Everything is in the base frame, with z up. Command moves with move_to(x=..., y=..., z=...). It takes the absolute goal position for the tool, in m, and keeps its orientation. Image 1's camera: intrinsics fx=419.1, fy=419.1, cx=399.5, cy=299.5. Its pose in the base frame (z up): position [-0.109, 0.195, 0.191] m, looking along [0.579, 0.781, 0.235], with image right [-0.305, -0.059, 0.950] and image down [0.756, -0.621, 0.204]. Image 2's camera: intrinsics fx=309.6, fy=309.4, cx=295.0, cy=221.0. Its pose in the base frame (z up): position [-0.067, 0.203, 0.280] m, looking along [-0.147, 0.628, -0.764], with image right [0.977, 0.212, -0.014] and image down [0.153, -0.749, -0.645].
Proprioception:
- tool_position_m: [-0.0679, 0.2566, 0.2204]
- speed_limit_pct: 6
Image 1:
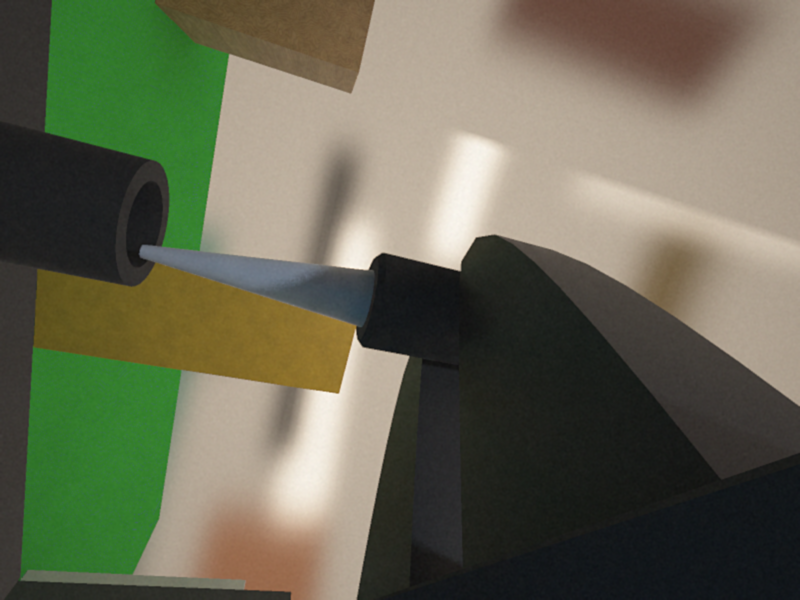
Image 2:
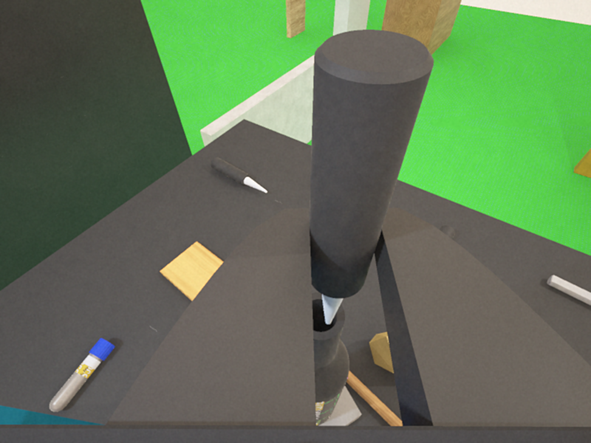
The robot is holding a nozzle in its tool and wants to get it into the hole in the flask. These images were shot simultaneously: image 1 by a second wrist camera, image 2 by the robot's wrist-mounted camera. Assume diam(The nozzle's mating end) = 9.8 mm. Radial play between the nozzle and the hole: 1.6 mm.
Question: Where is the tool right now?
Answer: [-0.0679, 0.2566, 0.2204]
